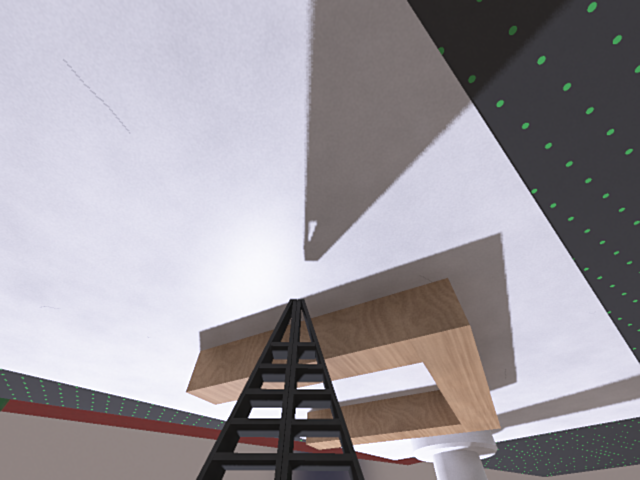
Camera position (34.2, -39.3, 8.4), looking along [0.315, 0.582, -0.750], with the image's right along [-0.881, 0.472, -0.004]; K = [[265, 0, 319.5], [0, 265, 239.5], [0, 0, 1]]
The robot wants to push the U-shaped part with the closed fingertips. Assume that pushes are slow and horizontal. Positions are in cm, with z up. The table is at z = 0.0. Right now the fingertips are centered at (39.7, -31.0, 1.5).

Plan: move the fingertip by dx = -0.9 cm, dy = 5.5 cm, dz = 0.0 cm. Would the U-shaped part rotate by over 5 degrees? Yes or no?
No
